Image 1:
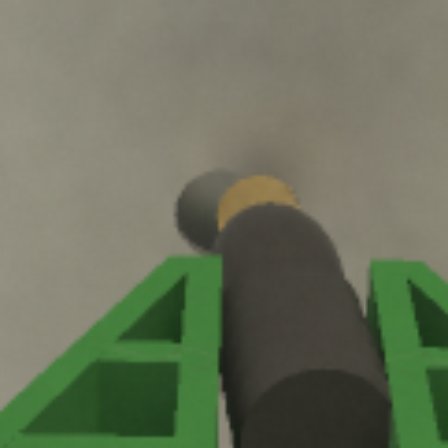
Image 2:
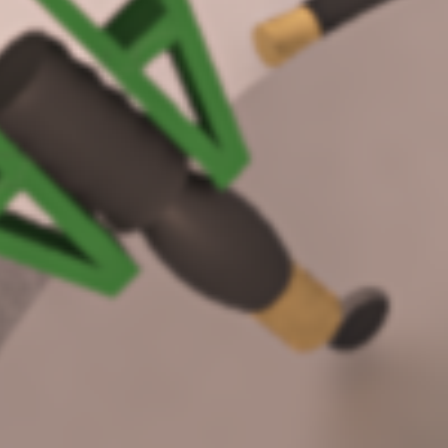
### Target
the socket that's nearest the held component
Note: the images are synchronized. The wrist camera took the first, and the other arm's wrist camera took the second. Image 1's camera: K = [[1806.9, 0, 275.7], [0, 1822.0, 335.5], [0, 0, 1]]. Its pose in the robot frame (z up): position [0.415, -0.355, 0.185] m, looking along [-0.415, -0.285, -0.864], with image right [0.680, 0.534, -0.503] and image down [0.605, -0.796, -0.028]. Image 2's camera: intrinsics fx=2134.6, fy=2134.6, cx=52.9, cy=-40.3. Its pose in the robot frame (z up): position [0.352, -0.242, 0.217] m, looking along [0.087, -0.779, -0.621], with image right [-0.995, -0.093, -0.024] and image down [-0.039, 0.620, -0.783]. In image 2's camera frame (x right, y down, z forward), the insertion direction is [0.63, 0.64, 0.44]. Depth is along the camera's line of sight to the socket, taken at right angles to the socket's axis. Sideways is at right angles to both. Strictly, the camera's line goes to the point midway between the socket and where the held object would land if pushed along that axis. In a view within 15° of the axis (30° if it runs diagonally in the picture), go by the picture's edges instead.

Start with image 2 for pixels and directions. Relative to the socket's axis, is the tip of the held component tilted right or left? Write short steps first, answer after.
Tip at [316, 323]
30 mm back along its center line: [117, 161]
If it were straight, that would be at [138, 147]
The difference has a component of 24.8 px left
At about 10.3 px/mm, that's 24.8 / 10.3 = 2.4 mm
Its back end leans asin(2.4 / 30) = 5° that way, so its tip points right
So: right

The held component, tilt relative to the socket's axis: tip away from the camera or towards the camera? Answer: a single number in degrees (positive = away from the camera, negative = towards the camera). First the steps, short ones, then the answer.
Tip at [316, 323]
30 mm back along its center line: [117, 161]
If it were straight, that would be at [138, 147]
The difference has a component of 6.4 px away from the camera
At about 5.34 px/mm, that's 6.4 / 5.34 = 1.2 mm
Its back end leans asin(1.2 / 30) = 2° that way, so its tip points towards the camera
So: -2

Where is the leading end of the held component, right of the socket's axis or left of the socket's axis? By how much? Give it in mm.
3.3 mm left

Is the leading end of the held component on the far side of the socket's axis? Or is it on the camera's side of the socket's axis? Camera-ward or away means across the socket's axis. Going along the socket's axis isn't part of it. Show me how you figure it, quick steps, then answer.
Image 2: tip at [316, 323], socket at [356, 319]
Image 1: tip at [258, 214], socket at [220, 215]
Let g be the gap along the axis, d the offset away from image 2's camera, and s the offset to the right in image 2
s ≈ -3.3 mm
In image 2 it looks 2.5 mm out along the axis: 0.78 g + 0.62 d + 0.01 s = 2.5
In image 1 it looks -0.2 mm out along the axis: 0.29 g + 0.96 d + 0.04 s = -0.2
Solving: g = 4.3 mm, d = -1.4 mm
So: camera's side
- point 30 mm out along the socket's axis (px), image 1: [216, 331]
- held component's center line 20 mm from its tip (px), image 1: [281, 299]
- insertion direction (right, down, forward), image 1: [-0.02, -0.35, 0.94]
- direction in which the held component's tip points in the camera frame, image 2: [0.69, 0.60, 0.40]
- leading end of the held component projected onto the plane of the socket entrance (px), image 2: [340, 347]
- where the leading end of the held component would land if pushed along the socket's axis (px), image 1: [258, 200]

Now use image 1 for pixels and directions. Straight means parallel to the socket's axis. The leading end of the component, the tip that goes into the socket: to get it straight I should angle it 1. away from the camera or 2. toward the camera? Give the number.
1

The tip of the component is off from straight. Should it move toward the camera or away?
away
